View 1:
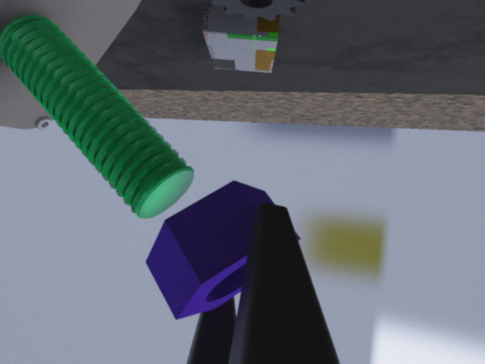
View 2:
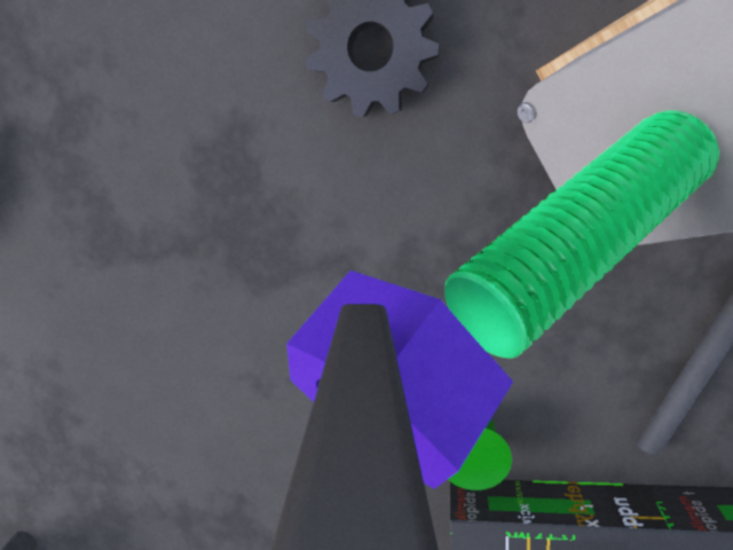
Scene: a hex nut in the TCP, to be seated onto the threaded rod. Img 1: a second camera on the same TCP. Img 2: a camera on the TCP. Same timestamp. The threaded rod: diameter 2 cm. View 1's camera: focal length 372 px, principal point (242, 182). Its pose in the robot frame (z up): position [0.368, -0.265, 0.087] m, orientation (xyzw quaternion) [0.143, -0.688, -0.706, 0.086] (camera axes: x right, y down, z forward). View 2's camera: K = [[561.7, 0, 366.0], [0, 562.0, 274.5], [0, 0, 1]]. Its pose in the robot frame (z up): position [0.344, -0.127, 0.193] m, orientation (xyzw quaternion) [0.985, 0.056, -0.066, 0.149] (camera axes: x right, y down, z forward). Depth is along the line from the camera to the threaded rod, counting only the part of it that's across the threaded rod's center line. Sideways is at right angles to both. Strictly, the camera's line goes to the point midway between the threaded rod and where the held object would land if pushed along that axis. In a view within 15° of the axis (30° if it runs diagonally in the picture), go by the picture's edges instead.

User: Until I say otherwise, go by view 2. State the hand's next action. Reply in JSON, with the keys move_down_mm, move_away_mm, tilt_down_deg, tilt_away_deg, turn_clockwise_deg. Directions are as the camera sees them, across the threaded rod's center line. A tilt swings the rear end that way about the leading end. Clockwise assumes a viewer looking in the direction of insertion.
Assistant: {"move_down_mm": 3.6, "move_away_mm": -0.1, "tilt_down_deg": -12, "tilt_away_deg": 1, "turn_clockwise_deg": 0}
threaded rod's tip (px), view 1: (167, 195)
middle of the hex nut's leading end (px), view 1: (207, 224)
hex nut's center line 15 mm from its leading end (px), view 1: (237, 270)
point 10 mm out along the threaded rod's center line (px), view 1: (192, 221)
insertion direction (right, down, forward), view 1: [-0.68, -0.69, 0.24]
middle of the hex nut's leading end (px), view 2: (419, 343)
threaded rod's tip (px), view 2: (480, 317)
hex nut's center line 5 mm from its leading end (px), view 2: (404, 364)
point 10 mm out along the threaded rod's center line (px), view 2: (443, 350)
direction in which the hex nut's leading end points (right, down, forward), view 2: [0.58, -0.69, 0.43]
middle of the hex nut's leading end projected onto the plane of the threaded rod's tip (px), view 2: (467, 303)
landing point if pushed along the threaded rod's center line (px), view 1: (177, 191)

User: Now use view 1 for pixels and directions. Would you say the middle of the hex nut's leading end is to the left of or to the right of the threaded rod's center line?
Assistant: right

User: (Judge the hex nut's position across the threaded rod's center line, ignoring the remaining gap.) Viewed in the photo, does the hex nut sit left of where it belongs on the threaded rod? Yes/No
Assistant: No
